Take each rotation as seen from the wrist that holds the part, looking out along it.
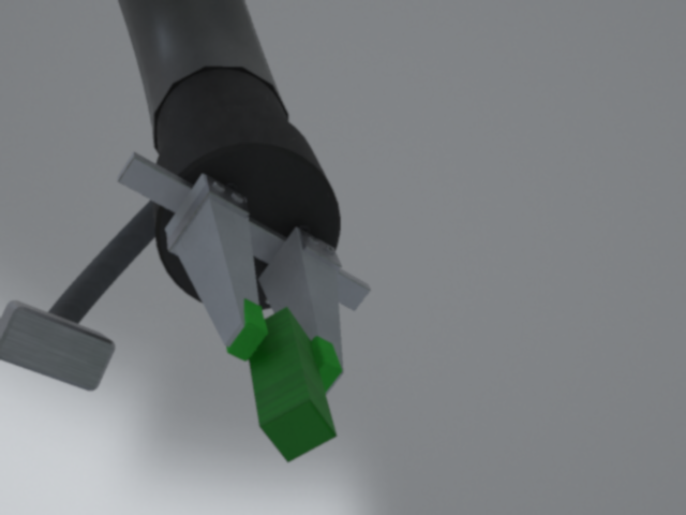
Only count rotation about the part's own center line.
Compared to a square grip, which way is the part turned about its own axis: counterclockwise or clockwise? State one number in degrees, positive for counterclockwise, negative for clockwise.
26
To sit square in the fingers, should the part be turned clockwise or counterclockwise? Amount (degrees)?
Clockwise, 26°
